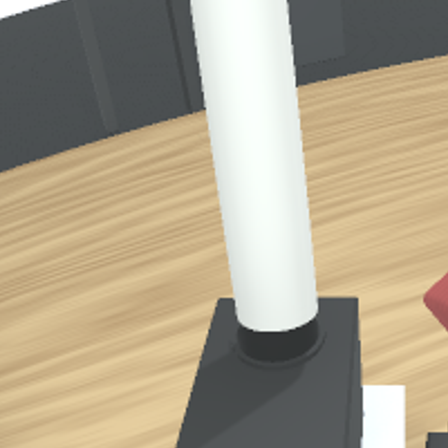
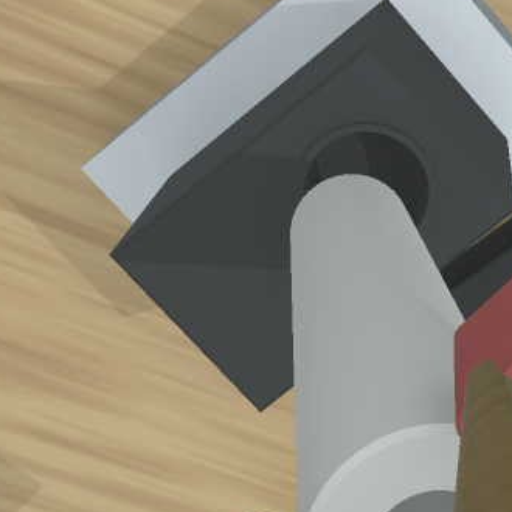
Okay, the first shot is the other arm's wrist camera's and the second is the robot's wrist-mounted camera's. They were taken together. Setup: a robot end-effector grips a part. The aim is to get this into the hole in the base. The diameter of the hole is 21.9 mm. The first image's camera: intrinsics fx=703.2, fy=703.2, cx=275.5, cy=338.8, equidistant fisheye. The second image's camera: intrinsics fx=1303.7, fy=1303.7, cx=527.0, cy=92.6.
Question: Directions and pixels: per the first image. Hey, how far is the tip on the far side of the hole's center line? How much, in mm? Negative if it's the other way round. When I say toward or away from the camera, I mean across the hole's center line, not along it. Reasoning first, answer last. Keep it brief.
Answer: The first image: tip at [277, 310], hole at [277, 332]
The second image: tip at [350, 233], hole at [366, 192]
Let g be the gap along the axis, d the offset away from the first image's camera, and s the offset to the right in the first image
s ≈ 0.8 mm
In the first image it looks 5.4 mm out along the axis: 0.75 g + 0.66 d = 5.4
In the second image it looks 7.2 mm out along the axis: 0.31 g - 0.87 d + 0.38 s = 7.2
Solving: g = 10.8 mm, d = -4.1 mm
=> -4.1
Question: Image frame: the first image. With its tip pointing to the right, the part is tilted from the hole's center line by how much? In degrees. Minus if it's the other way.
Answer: -1
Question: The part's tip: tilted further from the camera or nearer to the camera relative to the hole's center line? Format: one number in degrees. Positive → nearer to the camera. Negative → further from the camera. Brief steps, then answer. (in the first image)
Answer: If it were straight, the part would be seen about 51° from end-on
It's seen about 62° from end-on
Its back end leans 62 - 51 = 11° further from the camera, so its tip points nearer to the camera
=> 11
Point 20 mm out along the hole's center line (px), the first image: [268, 271]
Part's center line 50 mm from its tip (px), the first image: [252, 110]
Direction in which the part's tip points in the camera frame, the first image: [0.11, 0.85, 0.51]
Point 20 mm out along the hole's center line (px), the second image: [357, 229]
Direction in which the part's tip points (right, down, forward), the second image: [-0.18, -0.09, 0.98]
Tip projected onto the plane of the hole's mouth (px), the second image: [356, 213]
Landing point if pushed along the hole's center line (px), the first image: [282, 343]
